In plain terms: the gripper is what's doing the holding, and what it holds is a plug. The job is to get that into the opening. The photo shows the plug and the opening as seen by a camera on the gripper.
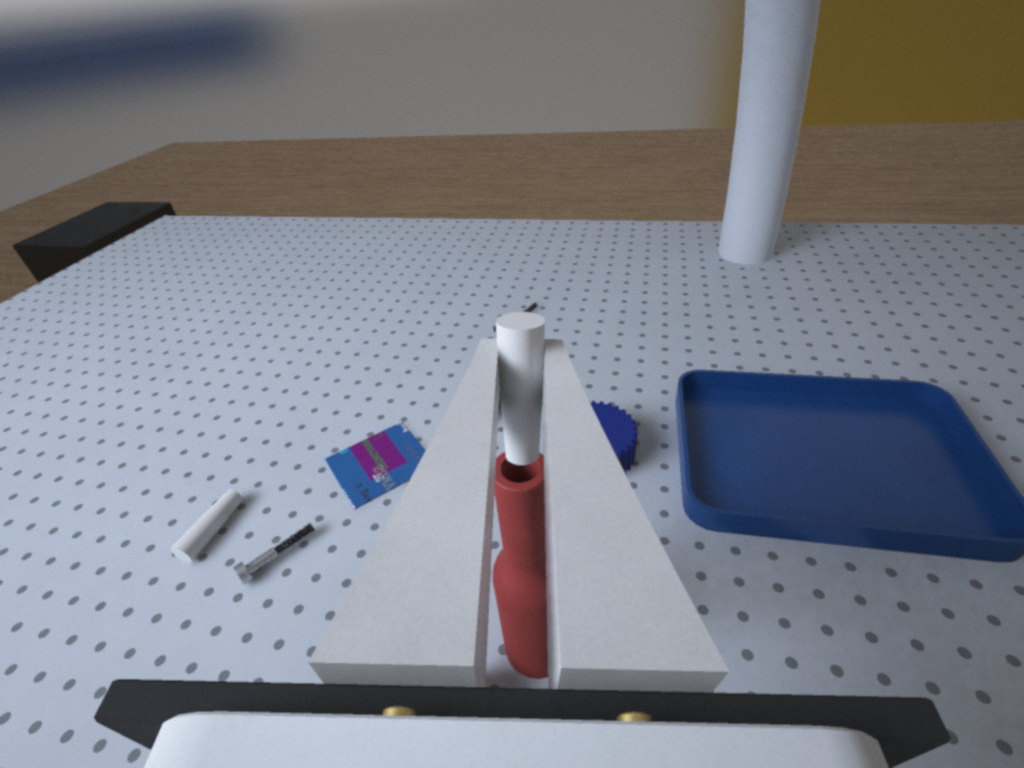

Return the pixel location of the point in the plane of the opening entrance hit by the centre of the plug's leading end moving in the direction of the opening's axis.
x=524, y=477
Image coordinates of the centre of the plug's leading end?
x=522, y=455
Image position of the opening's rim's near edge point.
x=521, y=482
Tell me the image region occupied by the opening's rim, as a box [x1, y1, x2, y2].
[500, 453, 539, 482]
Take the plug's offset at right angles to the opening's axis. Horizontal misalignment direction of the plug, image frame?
right
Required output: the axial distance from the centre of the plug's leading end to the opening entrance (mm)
10 mm
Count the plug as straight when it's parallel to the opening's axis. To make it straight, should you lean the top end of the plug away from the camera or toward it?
toward
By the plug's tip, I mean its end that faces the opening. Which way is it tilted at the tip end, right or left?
left
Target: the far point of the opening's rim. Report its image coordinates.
x=518, y=453
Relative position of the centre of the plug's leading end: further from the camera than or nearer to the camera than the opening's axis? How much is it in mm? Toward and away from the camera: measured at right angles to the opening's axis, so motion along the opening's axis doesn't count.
nearer, 4 mm
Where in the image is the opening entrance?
x=520, y=467
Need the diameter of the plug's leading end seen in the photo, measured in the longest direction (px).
33 px
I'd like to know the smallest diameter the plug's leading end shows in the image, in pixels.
19 px
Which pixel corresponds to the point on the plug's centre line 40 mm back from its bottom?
x=520, y=334
